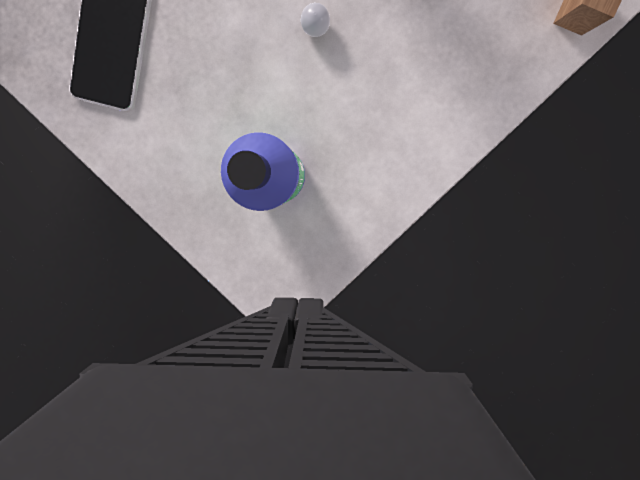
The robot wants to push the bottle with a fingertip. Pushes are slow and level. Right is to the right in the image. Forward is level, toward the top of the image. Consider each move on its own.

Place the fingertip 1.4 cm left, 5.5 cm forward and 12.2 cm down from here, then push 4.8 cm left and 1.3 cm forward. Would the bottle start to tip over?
Yes

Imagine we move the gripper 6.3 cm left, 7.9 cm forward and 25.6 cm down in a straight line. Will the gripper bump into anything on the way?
Yes

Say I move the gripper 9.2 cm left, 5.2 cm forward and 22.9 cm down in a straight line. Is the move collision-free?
No

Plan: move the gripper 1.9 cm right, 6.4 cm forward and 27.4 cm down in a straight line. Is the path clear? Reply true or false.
false
